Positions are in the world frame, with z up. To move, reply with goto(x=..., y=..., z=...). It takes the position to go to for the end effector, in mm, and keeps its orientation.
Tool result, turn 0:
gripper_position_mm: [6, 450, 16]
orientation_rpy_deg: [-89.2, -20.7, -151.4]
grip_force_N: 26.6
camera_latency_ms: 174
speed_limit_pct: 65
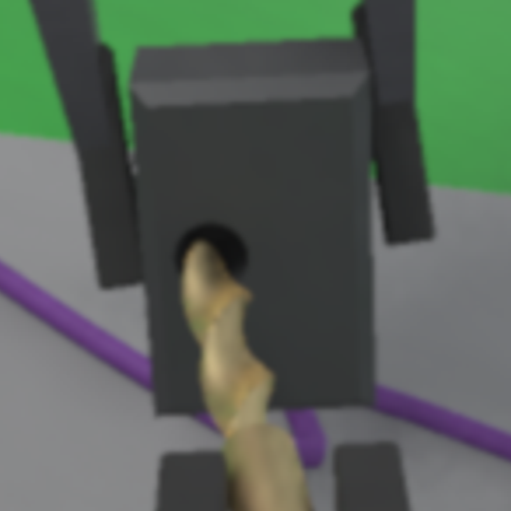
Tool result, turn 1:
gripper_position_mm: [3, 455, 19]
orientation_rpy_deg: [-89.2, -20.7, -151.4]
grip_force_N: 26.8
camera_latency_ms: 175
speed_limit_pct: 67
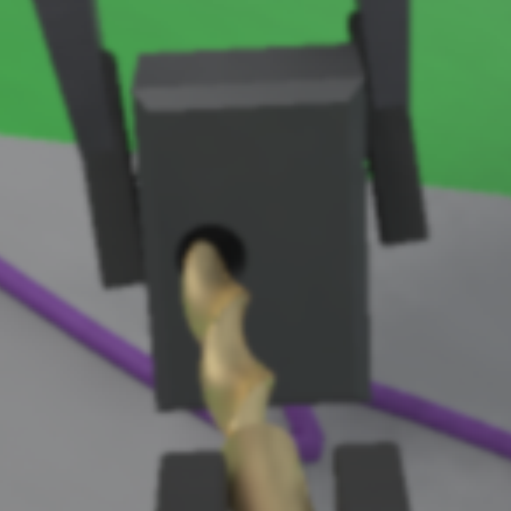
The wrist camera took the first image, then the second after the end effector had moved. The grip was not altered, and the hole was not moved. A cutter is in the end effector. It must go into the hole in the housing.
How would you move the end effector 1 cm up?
goto(x=3, y=455, z=29)
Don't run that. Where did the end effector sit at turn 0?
[6, 450, 16]
